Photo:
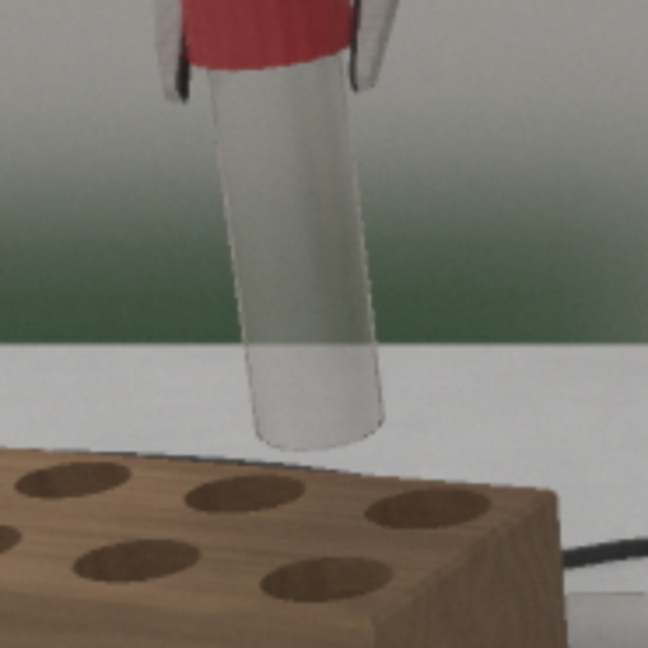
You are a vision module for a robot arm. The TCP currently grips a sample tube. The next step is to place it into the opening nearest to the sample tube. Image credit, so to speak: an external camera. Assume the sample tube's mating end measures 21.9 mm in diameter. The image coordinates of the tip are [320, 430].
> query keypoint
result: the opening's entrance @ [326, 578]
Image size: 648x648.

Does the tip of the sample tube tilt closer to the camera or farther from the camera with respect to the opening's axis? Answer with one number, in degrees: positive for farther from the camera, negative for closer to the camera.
2.9
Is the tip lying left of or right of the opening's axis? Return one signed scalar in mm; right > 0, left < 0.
1.3
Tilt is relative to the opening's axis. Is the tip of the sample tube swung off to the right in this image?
Yes.
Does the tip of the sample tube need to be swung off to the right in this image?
No.
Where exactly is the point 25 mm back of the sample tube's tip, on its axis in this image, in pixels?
[302, 288]
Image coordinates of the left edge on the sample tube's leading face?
[262, 437]
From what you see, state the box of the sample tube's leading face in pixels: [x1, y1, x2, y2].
[263, 409, 378, 451]
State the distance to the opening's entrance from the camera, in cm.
53.0 cm
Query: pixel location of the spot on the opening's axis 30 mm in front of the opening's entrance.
[310, 408]
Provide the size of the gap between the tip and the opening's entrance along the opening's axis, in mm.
24.3
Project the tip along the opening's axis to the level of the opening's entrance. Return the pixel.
[333, 566]
